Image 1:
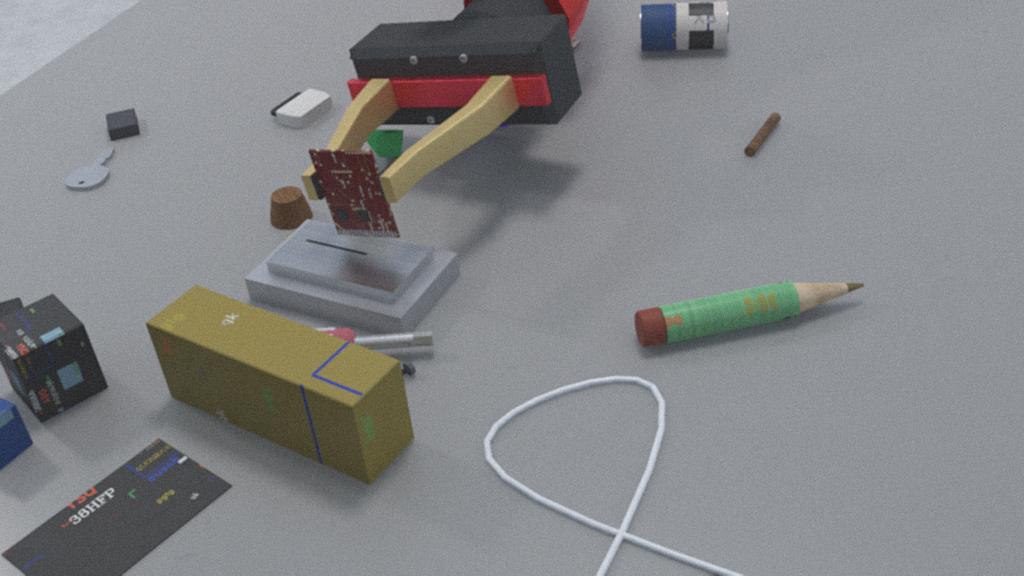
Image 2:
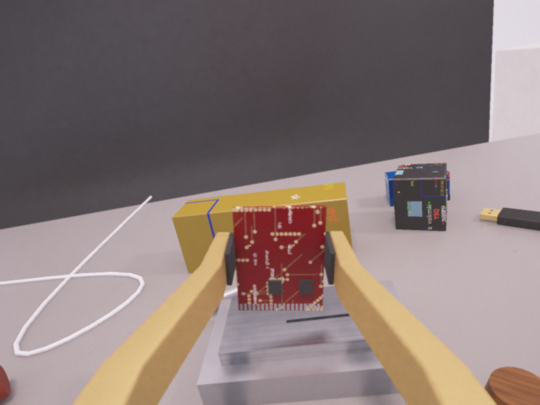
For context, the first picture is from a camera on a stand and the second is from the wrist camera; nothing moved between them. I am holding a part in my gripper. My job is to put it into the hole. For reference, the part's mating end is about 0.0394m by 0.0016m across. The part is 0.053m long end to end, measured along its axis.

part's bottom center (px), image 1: (368, 235)
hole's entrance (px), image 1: (336, 247)
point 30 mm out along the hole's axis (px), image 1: (326, 201)
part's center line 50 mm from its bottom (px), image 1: (340, 154)
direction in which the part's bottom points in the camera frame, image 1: [0.22, 0.82, 0.53]
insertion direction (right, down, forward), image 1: [0.08, 0.79, 0.60]
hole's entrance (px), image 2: (326, 317)
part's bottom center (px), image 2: (280, 309)
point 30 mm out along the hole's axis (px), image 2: (318, 264)
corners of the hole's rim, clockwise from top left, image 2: (286, 320), (368, 311), (369, 314), (286, 323)
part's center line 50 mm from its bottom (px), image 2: (279, 212)
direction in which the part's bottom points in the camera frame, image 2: [0.02, 0.93, 0.36]
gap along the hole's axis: 10 mm
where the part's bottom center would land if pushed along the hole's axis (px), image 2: (283, 326)
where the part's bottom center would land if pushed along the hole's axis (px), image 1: (371, 251)
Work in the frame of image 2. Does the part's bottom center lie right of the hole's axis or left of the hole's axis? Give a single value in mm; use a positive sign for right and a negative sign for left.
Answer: -21
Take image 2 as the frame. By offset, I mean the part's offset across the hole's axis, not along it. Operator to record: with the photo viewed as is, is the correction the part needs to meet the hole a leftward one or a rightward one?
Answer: Rightward
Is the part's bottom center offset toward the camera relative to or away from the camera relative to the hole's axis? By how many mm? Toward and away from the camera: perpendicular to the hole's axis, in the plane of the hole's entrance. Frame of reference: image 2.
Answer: toward, 2 mm
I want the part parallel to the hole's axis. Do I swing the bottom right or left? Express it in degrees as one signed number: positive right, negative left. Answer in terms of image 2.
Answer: 9.0
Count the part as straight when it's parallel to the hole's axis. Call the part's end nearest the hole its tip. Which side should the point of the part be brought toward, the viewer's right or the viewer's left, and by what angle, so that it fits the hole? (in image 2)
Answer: The viewer's right, 9.0°
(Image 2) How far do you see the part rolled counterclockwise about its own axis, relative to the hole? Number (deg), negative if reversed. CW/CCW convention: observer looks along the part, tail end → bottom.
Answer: 2.0
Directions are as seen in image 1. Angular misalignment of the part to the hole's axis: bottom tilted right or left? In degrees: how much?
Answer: right, 7.0 degrees
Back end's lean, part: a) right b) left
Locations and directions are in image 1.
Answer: b
